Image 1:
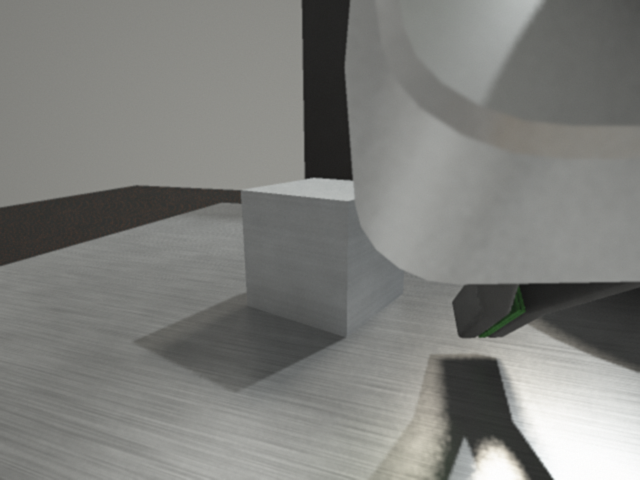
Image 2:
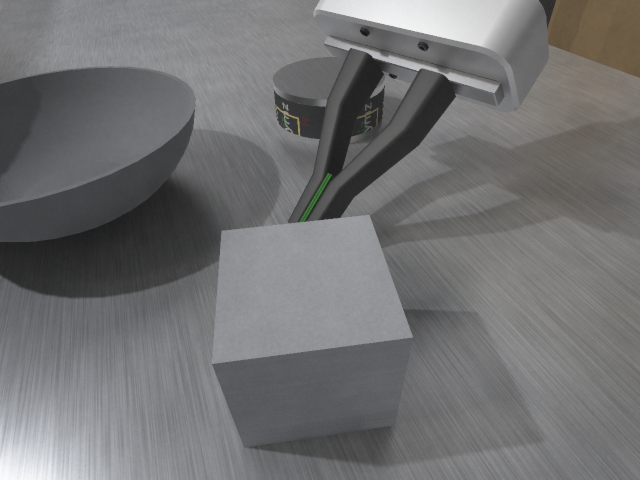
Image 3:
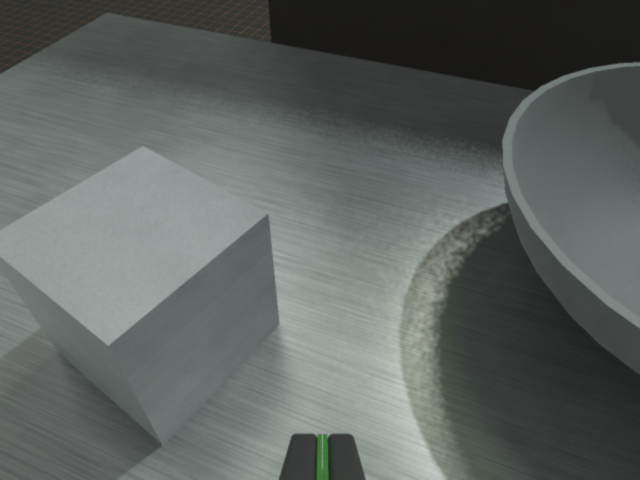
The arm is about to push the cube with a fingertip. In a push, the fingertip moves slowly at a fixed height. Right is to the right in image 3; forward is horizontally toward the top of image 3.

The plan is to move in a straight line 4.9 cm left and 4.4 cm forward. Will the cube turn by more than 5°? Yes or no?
No

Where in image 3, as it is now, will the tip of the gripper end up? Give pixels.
(175, 325)
